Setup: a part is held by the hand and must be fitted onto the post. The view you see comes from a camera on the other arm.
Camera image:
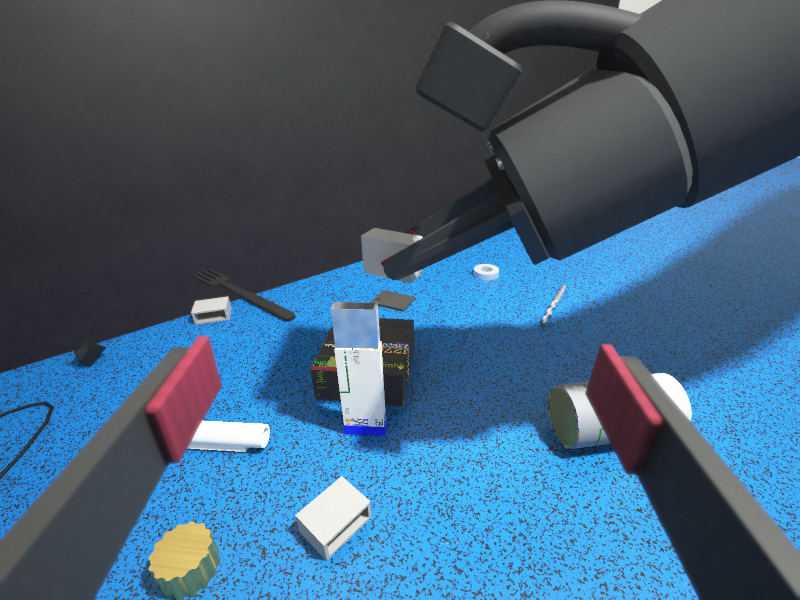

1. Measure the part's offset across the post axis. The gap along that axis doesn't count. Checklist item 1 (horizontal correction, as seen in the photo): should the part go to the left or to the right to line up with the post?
Left

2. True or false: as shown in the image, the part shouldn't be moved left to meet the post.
False

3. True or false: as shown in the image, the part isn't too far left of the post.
True

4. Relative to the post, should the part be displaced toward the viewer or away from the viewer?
Toward the viewer

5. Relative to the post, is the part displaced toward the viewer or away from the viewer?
Away from the viewer

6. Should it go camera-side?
Yes.

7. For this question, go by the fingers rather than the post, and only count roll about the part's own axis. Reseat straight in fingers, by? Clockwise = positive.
-24°

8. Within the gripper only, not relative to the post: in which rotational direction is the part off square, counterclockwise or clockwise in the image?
Clockwise

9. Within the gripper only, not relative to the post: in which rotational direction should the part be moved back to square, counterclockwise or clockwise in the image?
Counterclockwise

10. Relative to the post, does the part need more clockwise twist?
No.

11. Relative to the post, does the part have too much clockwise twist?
Yes.
